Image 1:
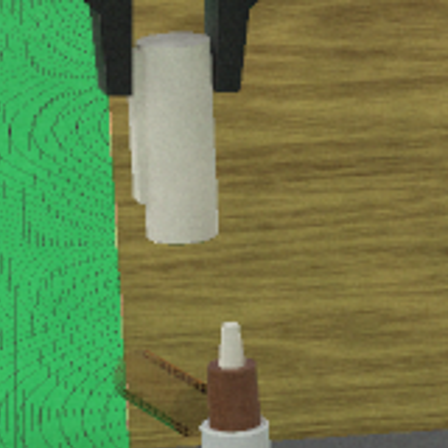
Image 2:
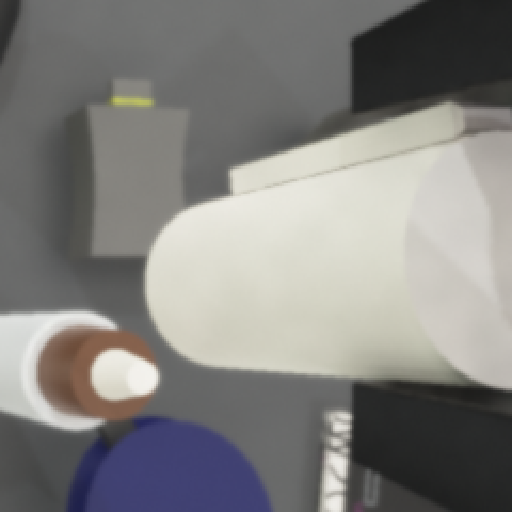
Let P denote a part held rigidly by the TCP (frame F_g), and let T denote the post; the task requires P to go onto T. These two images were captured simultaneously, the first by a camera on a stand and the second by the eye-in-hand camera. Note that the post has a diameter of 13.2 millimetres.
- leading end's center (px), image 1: (182, 234)
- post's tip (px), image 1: (230, 324)
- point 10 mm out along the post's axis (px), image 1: (228, 284)
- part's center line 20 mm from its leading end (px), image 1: (178, 151)
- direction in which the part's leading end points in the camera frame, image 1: [0.05, 0.90, 0.43]
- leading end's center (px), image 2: (221, 283)
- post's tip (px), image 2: (142, 377)
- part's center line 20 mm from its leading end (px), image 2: (316, 275)
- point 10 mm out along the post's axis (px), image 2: (173, 381)
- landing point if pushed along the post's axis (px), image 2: (141, 290)
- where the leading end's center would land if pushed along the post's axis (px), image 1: (187, 329)
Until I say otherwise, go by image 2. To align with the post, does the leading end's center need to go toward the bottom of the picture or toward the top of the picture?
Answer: down
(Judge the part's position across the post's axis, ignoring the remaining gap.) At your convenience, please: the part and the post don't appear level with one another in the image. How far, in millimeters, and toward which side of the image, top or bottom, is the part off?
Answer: Toward the top, 10.7 mm
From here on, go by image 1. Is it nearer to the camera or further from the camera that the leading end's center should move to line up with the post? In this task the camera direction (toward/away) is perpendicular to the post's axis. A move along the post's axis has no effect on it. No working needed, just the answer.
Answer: further
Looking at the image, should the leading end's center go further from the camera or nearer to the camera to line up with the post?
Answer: further
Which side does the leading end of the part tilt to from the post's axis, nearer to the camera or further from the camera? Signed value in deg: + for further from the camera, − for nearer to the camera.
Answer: 0
